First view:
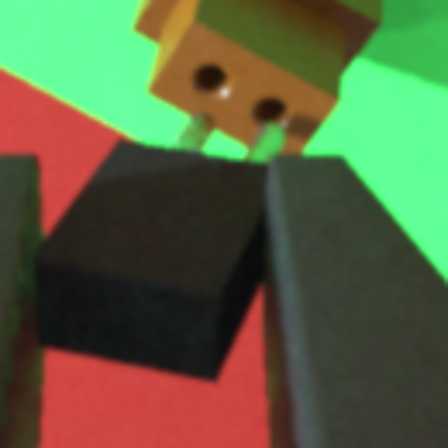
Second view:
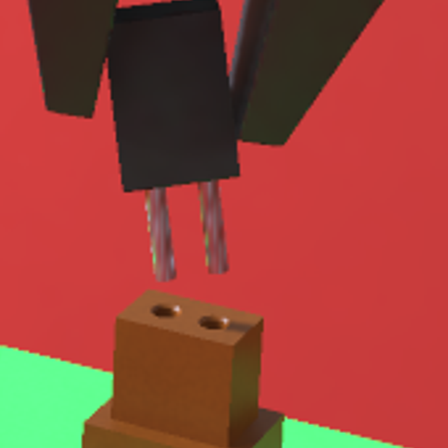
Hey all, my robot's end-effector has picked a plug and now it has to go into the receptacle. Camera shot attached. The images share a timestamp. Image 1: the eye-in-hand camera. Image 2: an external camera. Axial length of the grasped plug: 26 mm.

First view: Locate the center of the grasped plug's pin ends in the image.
(236, 130)
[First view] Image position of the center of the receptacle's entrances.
(242, 97)
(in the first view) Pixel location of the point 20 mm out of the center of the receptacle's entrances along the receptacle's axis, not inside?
(213, 263)
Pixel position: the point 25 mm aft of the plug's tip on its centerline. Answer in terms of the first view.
(128, 311)
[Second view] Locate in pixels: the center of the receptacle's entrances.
(190, 316)
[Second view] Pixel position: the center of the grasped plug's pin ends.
(192, 274)
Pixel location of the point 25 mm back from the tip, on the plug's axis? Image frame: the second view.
(161, 19)
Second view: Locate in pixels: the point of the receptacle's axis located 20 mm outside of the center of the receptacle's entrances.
(200, 120)
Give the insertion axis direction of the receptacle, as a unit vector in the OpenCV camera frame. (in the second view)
[-0.06, 0.98, 0.21]
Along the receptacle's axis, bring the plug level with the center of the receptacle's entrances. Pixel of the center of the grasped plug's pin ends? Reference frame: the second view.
(190, 316)
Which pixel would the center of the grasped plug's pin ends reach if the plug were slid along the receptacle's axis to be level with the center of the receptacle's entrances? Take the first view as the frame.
(242, 97)
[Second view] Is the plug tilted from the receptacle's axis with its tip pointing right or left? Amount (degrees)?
Right, 9.7 degrees
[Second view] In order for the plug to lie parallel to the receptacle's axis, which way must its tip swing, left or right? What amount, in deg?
Left, 9.7 degrees
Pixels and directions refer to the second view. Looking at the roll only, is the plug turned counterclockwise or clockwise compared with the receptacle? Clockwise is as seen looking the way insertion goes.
Counterclockwise
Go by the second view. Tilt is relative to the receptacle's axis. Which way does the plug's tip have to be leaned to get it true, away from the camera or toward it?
Away
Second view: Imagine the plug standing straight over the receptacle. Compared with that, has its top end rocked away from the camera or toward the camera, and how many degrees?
Away from the camera, 6.0 degrees.
